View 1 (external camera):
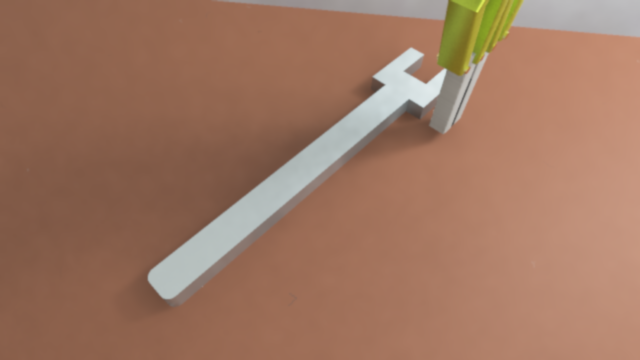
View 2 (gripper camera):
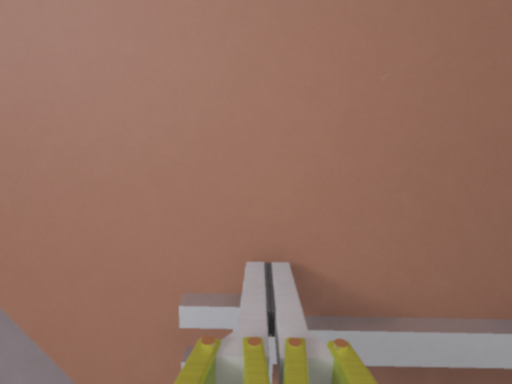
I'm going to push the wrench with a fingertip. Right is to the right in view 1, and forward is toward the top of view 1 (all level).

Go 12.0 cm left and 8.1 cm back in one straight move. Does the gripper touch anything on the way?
Yes.
